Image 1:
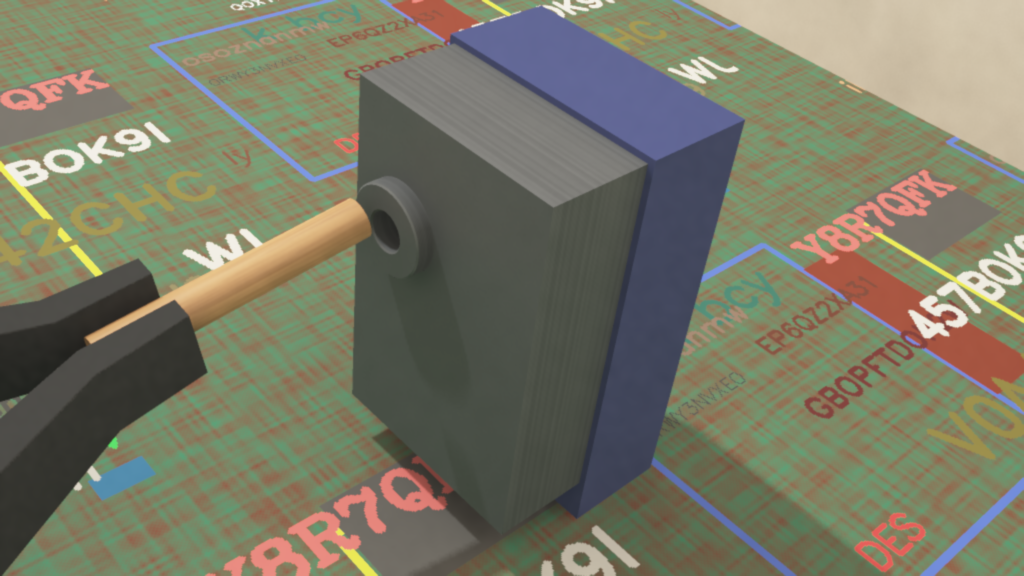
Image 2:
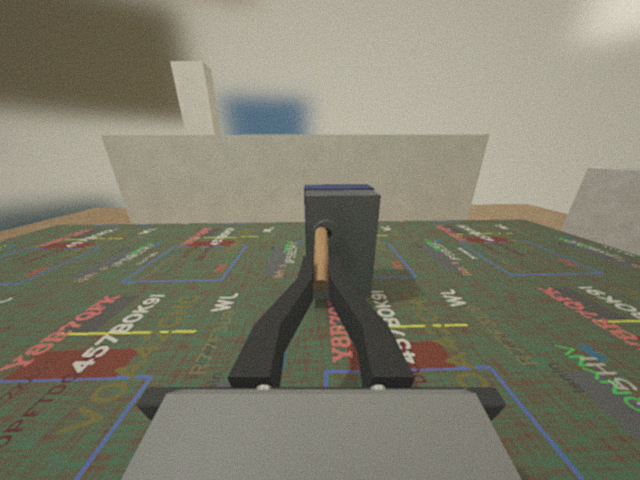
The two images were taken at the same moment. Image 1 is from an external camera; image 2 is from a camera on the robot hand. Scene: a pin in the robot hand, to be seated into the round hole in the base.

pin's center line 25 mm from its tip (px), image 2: (321, 249)
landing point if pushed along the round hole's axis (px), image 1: (373, 211)
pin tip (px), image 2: (321, 232)
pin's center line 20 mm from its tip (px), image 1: (281, 259)
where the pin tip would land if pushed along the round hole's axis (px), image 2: (321, 231)
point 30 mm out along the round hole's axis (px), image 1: (269, 280)
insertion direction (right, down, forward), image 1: [0.73, -0.37, 0.58]
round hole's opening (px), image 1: (385, 231)
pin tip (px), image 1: (359, 217)
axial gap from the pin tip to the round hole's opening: 4.0 mm

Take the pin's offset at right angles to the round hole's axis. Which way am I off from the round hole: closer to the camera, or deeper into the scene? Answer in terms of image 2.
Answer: Closer to the camera.

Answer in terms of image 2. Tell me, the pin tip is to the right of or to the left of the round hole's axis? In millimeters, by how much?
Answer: 3.9 mm left

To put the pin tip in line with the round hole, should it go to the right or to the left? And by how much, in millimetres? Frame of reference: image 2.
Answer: 3.9 mm right

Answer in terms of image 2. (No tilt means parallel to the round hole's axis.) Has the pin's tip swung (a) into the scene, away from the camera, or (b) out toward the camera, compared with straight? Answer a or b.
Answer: b

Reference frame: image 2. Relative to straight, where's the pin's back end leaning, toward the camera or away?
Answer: It's leaning away from the camera.

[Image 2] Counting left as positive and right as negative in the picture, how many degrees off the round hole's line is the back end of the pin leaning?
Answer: 4°
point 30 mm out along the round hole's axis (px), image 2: (329, 248)
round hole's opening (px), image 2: (326, 234)
